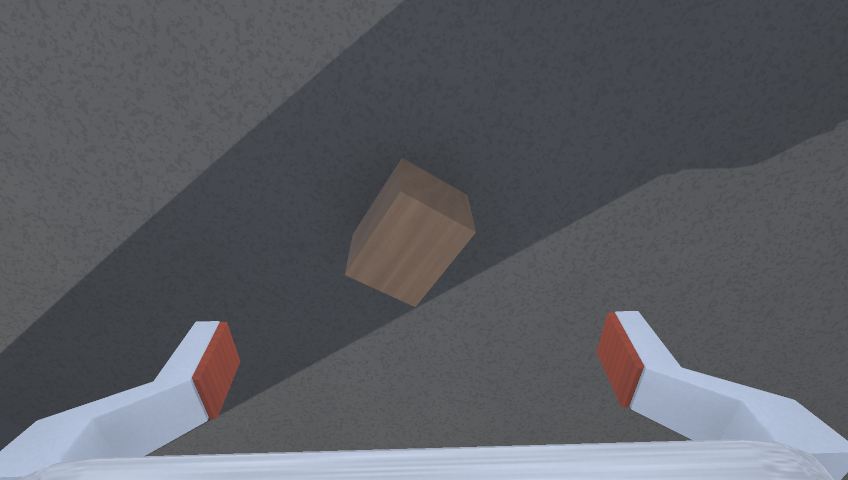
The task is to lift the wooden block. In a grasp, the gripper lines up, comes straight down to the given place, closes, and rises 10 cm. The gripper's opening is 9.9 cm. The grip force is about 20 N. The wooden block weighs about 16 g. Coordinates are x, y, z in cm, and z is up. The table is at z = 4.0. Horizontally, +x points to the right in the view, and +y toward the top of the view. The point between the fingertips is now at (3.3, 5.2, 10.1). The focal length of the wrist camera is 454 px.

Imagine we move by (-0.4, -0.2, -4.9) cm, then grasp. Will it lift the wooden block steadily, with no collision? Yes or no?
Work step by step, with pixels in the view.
Open fingertips: (269, 245) and (543, 239)
Their height above the table: 1.3 cm
Way in: clear.
The fingers overlap it by 1.3 cm from their tips.
Width at the pads: 3.9 cm
Once gripped, the pads press on it head-on.
Weight: about 16 g
Center of mass: (408, 233), 0.5 cm horizontally from the middle of where it's gripped
The pads can hold that.
Answer: Yes

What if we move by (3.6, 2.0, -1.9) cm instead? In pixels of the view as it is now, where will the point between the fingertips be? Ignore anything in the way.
(545, 233)

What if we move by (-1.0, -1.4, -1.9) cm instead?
(386, 326)

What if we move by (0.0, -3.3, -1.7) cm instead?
(418, 370)
